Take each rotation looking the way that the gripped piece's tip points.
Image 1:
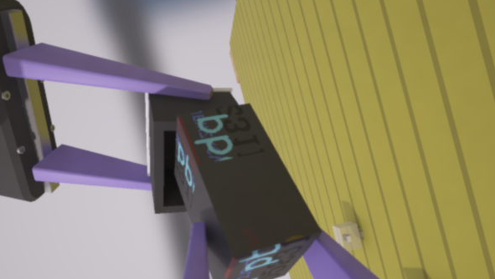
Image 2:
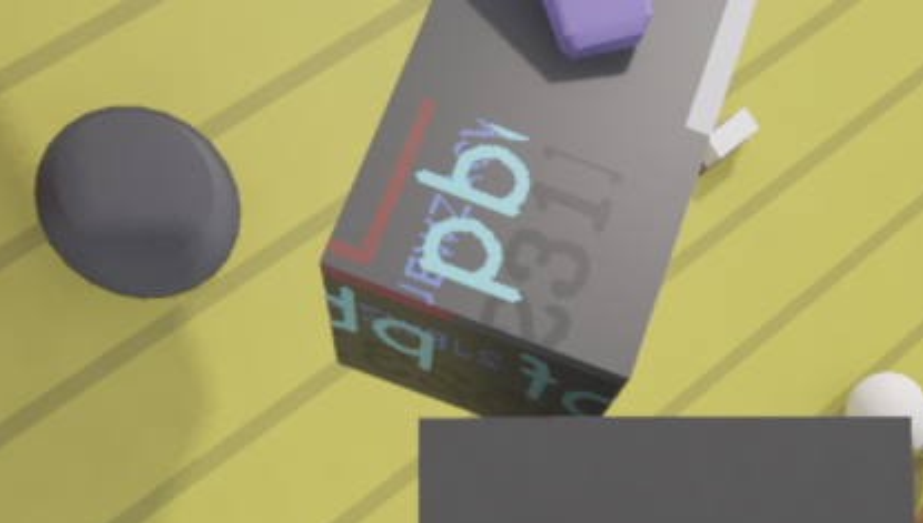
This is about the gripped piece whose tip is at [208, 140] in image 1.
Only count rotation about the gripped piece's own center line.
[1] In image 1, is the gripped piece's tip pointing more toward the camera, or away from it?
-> Away
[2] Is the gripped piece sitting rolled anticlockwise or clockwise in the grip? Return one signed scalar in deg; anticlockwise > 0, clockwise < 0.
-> -6
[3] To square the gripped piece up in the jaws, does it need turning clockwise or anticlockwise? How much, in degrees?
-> 6 degrees anticlockwise
